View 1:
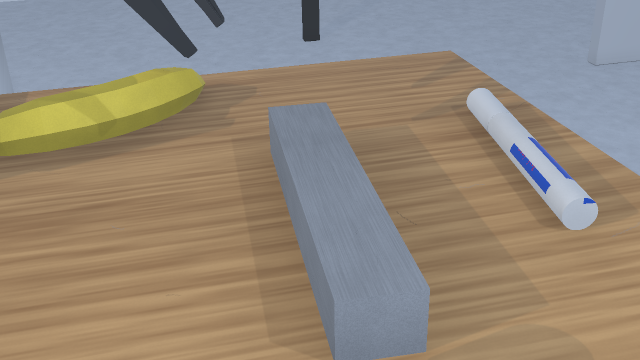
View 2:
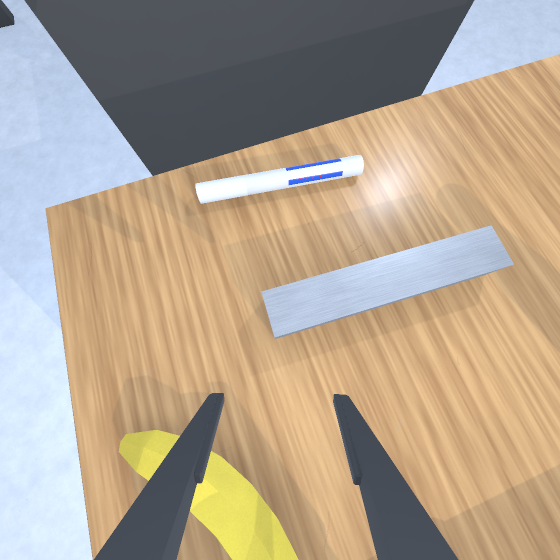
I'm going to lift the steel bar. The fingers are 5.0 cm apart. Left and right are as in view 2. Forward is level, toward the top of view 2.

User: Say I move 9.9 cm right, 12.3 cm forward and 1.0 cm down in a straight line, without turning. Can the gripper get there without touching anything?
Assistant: Yes
